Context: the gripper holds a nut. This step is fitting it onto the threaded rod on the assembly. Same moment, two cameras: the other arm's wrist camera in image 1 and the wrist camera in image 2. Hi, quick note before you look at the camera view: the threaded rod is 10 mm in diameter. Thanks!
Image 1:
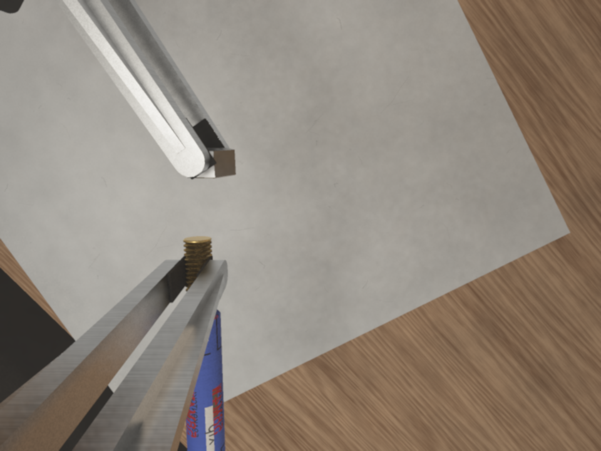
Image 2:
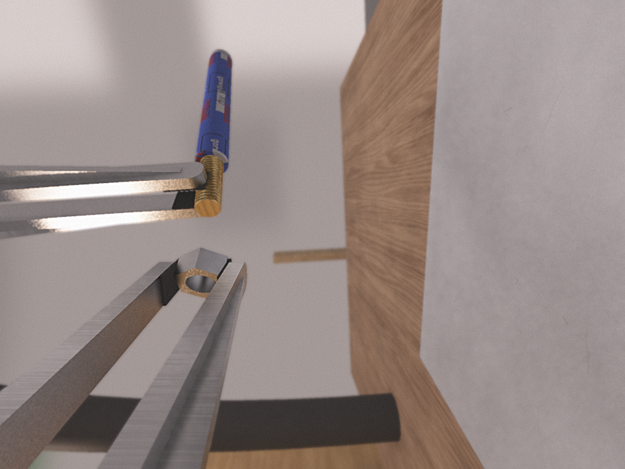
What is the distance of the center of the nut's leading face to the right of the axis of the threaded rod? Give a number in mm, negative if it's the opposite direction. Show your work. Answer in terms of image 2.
Leading end at (206, 263), threaded rod at (208, 208)
Gap along the axis ≈ 22.1 mm
Pushed straight on, it lands at (210, 218)
Its miss has a component of 3.2 px to the right
Scale that way ≈ 2.74 px/mm
Offset = 3.2 / 2.74 = 1.2 mm
Answer: +1.2
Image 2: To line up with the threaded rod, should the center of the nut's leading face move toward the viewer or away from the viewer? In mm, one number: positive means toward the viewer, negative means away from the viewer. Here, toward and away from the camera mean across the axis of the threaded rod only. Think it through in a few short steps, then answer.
Image 2: leading end at (206, 263), threaded rod at (208, 208)
Image 1: leading end at (209, 174), threaded rod at (197, 238)
Let g be the gap along the axis, d the offset away from image 2's camera, and s the offset to the right in image 2
s ≈ 1.2 mm
In image 2 it looks 18.9 mm out along the axis: 0.69 g + 0.72 d = 18.9
In image 1 it looks 21.4 mm out along the axis: 0.98 g - 0.1 d + 0.14 s = 21.4
Solving: g = 22.2 mm, d = 5.0 mm
Answer: +5.0
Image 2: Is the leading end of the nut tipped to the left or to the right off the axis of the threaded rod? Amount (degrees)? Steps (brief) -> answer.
Leading end at (206, 263)
10 mm back along its center line: (200, 288)
If it were straight, that would be at (204, 287)
The difference has a component of 4.2 px to the left
At about 3.19 px/mm, that's 4.2 / 3.19 = 1.3 mm
Its tail end leans asin(1.3 / 10) = 7° that way, so its leading end points to the right
Answer: 7 degrees right
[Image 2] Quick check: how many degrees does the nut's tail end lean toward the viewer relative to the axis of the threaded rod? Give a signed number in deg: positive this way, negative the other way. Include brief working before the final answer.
If it were straight, the nut would be seen about 52° from end-on
It's seen about 55° from end-on
Its tail end leans 55 - 52 = 3° away from the viewer, so its leading end points toward the viewer
Answer: -3
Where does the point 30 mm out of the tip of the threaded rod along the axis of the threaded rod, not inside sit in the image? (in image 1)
(193, 151)
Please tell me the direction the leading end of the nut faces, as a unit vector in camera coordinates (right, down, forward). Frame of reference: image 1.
[0.00, 0.96, 0.28]
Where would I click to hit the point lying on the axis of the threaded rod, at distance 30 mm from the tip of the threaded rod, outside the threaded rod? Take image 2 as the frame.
(202, 273)
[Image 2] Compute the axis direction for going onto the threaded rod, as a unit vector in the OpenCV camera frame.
[-0.13, -0.74, 0.66]
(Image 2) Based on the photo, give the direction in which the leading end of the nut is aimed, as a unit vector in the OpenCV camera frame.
[0.01, -0.75, 0.66]
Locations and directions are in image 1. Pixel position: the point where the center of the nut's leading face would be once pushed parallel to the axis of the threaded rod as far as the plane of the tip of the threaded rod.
(211, 238)
